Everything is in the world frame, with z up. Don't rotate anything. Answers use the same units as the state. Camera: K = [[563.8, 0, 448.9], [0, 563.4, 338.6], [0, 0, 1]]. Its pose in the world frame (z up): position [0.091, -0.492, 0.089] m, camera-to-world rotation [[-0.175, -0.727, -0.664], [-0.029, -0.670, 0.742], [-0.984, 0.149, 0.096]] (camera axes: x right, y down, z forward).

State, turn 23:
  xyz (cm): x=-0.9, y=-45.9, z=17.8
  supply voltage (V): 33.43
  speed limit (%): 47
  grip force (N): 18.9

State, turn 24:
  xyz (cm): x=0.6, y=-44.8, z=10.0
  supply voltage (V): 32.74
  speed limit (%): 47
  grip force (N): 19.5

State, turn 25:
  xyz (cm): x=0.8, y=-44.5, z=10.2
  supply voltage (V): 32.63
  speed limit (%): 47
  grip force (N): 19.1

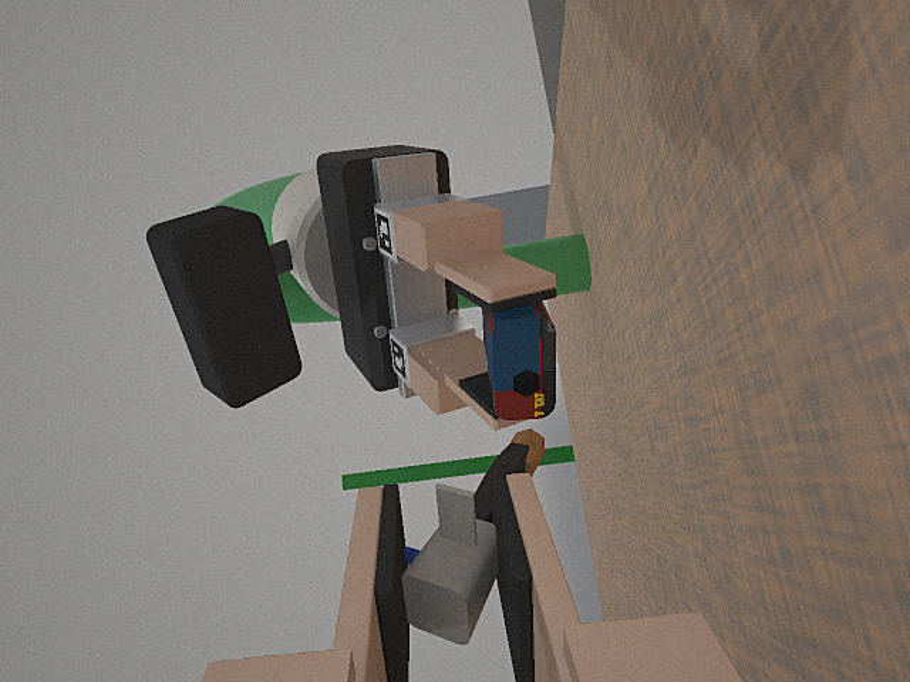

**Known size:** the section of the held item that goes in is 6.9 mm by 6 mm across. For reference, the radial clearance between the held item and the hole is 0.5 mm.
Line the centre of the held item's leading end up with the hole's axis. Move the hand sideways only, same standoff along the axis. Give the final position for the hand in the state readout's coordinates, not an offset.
x=0.5, y=-44.6, z=9.9
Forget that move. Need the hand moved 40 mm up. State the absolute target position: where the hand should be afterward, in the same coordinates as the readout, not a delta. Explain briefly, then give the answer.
Now at x=0.8, y=-44.5, z=10.2
Move by x=0.0, y=0.0, z=4.0
x: 0.8 + 0.0 = 0.8
y: -44.5 + 0.0 = -44.5
z: 10.2 + 4.0 = 14.2
=> x=0.8, y=-44.5, z=14.2
